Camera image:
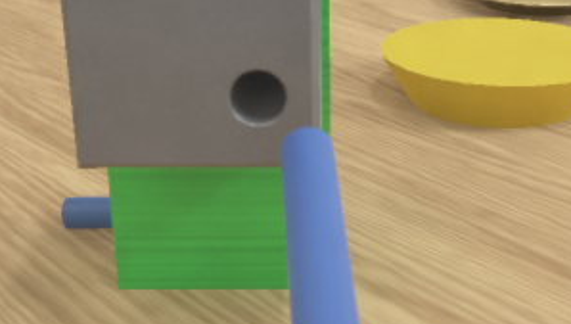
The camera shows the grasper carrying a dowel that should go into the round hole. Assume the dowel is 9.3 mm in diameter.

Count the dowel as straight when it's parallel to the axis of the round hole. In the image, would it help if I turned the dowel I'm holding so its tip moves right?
Yes
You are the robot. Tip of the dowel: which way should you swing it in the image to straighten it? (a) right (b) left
a
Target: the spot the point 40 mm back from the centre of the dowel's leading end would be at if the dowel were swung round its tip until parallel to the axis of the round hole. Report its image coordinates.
[300, 255]
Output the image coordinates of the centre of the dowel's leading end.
[307, 147]
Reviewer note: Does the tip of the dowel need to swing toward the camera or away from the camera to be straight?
The tip needs to swing 9° away from the camera.
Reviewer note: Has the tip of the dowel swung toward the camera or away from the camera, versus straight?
The tip has swung 9° toward the camera.
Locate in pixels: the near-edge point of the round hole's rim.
[261, 71]
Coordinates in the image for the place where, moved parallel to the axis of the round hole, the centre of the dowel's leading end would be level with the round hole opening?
[310, 93]
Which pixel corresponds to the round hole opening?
[257, 98]
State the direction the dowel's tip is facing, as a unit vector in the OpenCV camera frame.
[-0.08, -0.51, 0.86]
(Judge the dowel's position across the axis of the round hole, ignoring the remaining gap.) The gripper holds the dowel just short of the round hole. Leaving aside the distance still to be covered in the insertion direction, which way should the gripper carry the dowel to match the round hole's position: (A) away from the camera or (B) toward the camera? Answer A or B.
A
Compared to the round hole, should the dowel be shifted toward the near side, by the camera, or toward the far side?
Toward the far side, 2.5 mm.
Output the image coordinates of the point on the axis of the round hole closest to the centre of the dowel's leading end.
[246, 152]
